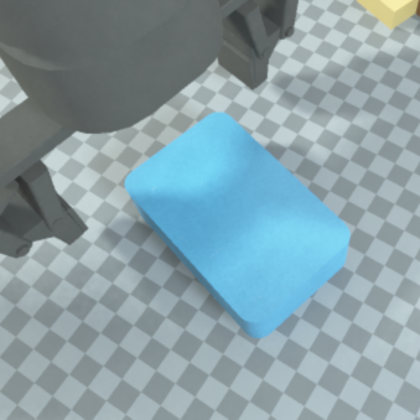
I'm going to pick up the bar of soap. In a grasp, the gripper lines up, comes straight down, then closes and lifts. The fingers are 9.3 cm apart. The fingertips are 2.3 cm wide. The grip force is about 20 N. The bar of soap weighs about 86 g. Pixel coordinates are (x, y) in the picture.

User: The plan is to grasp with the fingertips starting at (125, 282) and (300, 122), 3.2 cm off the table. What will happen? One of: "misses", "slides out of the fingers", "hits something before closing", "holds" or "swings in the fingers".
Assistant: misses
